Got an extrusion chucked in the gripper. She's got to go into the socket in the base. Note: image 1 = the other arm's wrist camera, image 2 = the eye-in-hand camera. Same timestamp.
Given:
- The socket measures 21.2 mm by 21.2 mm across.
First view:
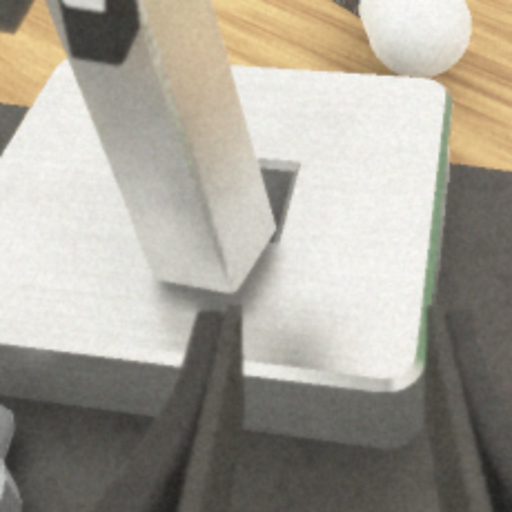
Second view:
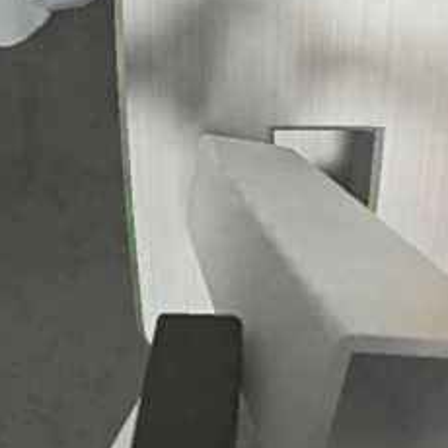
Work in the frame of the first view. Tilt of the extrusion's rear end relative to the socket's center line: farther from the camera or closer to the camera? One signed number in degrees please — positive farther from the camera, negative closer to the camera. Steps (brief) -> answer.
If it were straight, the extrusion would be seen about 40° from end-on
It's seen about 51° from end-on
Its rear end leans 51 - 40 = 11° farther from the camera, so its leading end points closer to the camera
Final answer: 11
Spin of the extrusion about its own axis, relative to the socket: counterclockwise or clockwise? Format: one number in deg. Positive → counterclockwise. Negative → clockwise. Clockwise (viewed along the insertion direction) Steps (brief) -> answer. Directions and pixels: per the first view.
Across its leading end, its midline runs from [174, 244] to [257, 258]
Matched to the socket, that would run from [170, 251] to [261, 251]
So it's rolled about 12° clockwise
Final answer: -12
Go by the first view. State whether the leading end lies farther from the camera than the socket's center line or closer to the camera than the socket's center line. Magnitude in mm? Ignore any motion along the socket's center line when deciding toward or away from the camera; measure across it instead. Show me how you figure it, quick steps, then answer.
The first view: leading end at [215, 251], socket at [237, 196]
The second view: leading end at [240, 188], socket at [324, 180]
Let g be the gap along the axis, d the offset away from the first view's camera, and s the offset to the right in the first view
s ≈ -6.8 mm
In the first view it looks -10.3 mm out along the axis: 0.69 g + 0.73 d + 0.02 s = -10.3
In the second view it looks -16.4 mm across the axis (right is positive): 1.0 d - 0.02 s = -16.4
Solving: g = 2.8 mm, d = -16.5 mm
Final answer: closer, 16.5 mm
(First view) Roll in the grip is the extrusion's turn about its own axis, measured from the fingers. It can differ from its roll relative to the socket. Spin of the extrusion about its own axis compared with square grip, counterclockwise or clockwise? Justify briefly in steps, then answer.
Across its leading end, its midline runs from [174, 244] to [257, 258]
Square in the fingers, that would run from [171, 250] to [260, 252]
So it's rolled about 10° clockwise
Final answer: clockwise
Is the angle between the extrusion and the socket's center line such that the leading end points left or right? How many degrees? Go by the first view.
right, 5°
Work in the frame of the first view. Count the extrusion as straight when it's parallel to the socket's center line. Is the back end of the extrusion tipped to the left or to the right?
left
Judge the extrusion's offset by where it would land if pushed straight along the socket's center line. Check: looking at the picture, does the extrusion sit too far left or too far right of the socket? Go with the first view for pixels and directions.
Too far left
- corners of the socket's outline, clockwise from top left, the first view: [204, 158], [293, 166], [273, 237], [177, 227]
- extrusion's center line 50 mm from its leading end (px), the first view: [145, 43]
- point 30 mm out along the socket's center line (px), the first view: [219, 94]
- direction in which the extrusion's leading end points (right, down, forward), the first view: [0.19, 0.83, 0.52]
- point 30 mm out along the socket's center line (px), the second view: [352, 249]
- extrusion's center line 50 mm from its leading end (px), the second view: [304, 280]
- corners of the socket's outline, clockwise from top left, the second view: [275, 133], [377, 133], [368, 224], [272, 226]
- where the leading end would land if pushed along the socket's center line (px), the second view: [239, 182]
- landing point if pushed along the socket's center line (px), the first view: [217, 259]
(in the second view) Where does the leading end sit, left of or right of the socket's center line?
left
